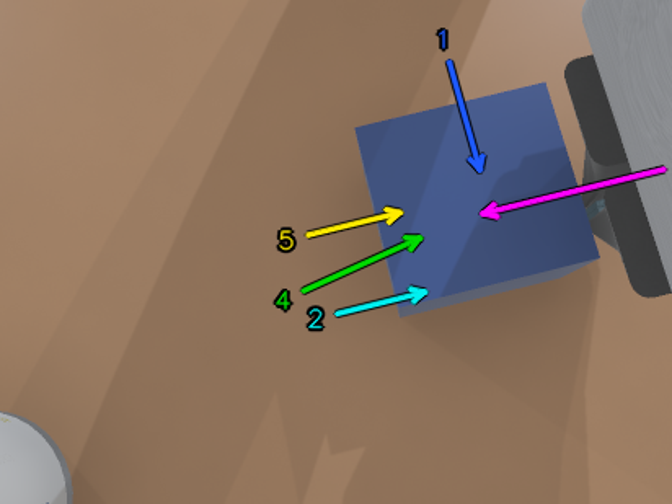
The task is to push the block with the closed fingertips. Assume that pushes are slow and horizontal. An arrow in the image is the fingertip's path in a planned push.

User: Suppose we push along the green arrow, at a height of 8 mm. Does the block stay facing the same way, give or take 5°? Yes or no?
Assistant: Yes
